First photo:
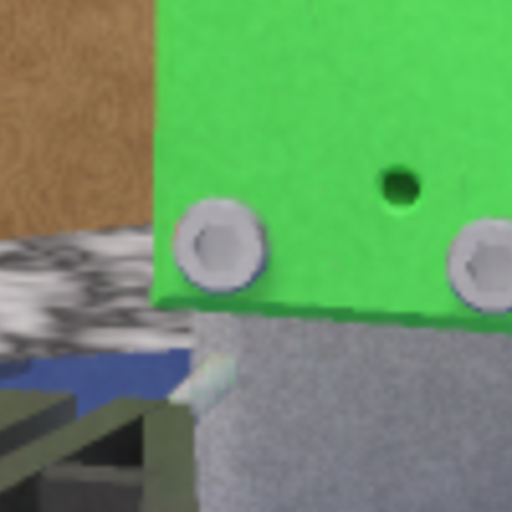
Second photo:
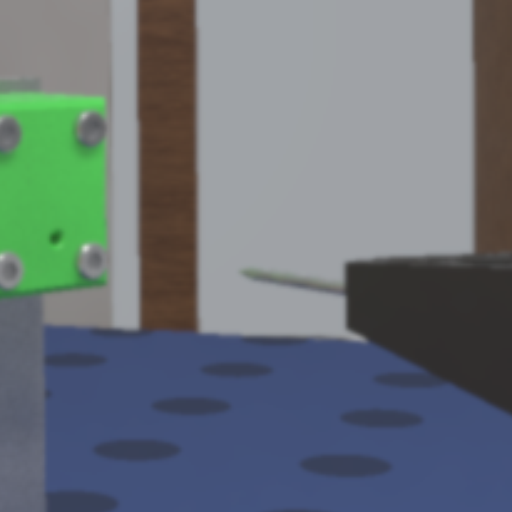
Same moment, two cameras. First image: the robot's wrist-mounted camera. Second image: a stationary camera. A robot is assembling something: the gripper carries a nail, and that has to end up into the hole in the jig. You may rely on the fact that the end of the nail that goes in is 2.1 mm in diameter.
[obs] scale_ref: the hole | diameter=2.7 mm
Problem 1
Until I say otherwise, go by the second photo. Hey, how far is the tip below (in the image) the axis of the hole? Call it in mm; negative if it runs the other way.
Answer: 0.2

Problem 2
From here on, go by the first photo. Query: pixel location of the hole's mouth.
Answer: [398, 190]

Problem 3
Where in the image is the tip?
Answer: [233, 359]

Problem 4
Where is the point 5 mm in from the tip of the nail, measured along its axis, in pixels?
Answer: [212, 380]

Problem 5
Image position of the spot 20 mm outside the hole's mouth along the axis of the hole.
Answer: [343, 247]

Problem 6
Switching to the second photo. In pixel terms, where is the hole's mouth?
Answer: [56, 239]

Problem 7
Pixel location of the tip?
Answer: [239, 271]

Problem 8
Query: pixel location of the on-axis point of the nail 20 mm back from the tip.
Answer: [325, 285]

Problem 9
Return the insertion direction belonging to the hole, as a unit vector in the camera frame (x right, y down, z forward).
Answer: [-0.58, -0.01, 0.81]

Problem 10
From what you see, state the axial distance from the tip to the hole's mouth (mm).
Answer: 50.8 mm

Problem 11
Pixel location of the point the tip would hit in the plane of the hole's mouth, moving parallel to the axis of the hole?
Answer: [56, 240]

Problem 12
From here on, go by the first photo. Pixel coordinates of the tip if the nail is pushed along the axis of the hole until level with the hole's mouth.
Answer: [396, 192]
